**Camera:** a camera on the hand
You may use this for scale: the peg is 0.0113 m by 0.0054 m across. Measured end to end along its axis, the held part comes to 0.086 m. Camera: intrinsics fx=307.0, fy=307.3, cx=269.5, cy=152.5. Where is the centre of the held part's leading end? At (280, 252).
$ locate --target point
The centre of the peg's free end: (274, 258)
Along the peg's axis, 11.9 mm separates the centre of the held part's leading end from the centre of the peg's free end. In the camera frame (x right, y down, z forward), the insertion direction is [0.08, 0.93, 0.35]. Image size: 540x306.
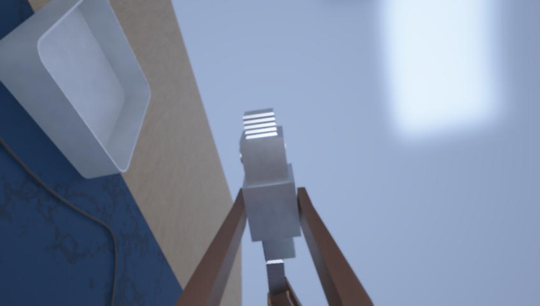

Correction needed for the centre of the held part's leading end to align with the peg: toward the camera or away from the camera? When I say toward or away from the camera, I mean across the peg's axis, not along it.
Away

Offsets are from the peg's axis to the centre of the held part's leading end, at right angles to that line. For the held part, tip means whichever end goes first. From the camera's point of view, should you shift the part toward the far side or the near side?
The far side

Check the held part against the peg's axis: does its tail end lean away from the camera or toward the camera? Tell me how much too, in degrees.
Away, 1.0°

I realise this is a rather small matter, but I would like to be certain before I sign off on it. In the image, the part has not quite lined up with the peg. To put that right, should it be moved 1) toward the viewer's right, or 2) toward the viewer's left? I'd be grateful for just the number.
2

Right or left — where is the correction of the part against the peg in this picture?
Left

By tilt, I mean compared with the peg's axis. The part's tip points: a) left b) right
b

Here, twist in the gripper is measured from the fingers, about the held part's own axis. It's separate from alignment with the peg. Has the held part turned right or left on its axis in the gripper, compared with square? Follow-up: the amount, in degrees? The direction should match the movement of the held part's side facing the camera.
0.0°
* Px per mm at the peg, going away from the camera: 1.1
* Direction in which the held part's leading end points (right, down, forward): [0.14, 0.93, 0.34]
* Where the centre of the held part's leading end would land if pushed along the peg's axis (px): (281, 268)
